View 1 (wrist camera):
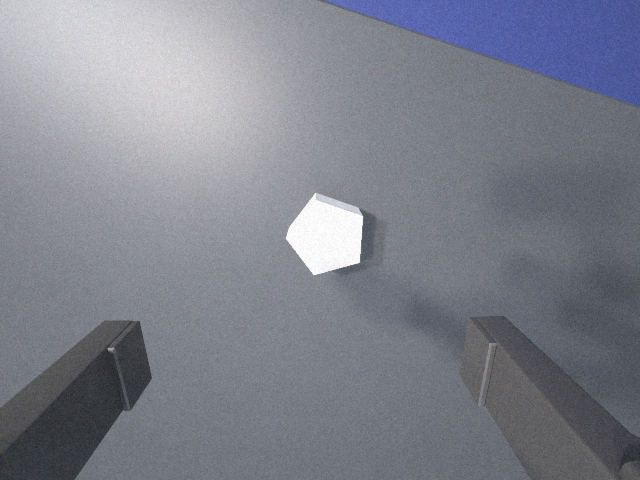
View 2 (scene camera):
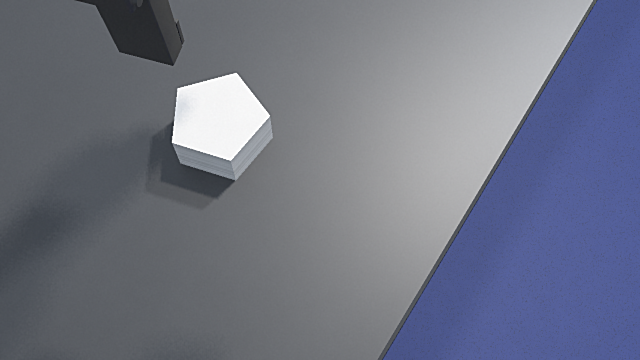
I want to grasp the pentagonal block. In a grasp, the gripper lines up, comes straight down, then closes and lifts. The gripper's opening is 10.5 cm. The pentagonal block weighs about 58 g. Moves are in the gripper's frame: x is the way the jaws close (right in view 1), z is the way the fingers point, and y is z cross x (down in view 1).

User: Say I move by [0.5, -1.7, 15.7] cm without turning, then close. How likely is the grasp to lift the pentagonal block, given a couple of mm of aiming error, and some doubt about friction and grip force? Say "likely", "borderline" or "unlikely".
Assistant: borderline

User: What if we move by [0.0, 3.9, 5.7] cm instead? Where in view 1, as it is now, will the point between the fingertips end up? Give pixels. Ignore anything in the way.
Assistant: [310, 342]

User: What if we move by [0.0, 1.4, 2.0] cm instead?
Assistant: [307, 346]

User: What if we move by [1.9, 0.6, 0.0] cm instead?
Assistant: [361, 363]

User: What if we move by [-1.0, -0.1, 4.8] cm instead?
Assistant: [287, 280]
